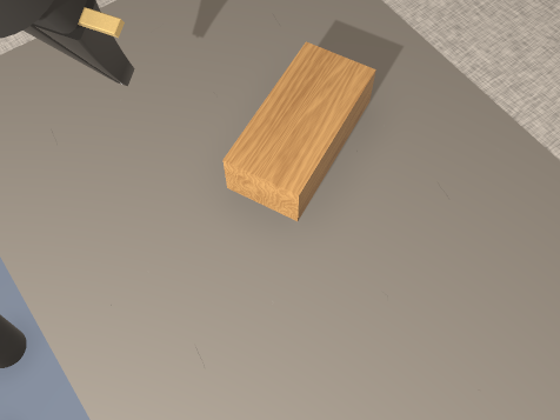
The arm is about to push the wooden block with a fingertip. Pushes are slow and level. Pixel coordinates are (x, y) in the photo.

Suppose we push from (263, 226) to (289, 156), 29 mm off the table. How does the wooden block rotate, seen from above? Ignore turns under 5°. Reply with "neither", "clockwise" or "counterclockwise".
neither

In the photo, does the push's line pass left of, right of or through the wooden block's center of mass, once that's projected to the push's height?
Through it

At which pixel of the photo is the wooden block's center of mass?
(302, 128)
